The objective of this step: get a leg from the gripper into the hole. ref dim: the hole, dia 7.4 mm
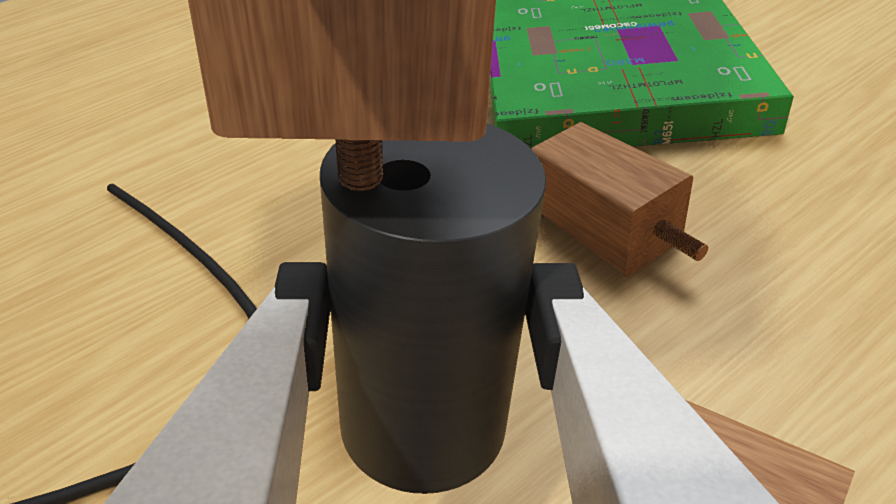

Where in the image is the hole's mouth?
(403, 174)
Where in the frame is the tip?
(360, 177)
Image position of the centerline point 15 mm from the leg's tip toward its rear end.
(356, 78)
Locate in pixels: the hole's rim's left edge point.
(375, 174)
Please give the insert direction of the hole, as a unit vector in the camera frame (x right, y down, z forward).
[-0.04, 0.77, 0.64]
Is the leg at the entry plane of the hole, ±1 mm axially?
yes
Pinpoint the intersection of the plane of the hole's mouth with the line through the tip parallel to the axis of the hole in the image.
(360, 182)
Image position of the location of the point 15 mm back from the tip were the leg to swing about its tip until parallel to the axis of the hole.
(356, 72)
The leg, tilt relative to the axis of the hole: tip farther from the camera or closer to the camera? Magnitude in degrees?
5.7 deg farther
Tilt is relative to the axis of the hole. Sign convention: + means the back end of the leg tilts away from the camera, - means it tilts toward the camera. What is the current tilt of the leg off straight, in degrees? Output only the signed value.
-5.7
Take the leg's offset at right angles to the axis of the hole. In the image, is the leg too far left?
Yes
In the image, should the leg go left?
No
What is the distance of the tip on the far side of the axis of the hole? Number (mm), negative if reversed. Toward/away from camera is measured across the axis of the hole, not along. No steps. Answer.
-1.7
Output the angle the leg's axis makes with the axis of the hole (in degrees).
5.7
